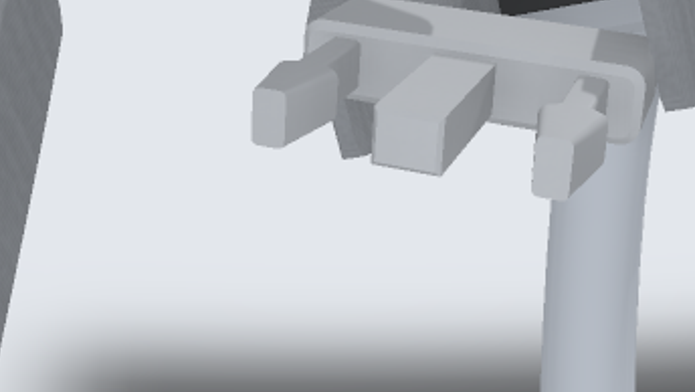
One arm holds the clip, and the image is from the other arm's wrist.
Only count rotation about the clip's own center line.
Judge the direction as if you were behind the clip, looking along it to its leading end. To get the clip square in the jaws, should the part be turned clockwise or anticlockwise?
Clockwise

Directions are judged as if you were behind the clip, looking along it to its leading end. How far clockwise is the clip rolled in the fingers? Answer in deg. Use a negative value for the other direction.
-19

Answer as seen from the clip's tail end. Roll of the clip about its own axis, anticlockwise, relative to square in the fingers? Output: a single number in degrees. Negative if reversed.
19

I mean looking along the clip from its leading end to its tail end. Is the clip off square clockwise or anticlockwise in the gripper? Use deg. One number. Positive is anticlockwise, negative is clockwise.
-19
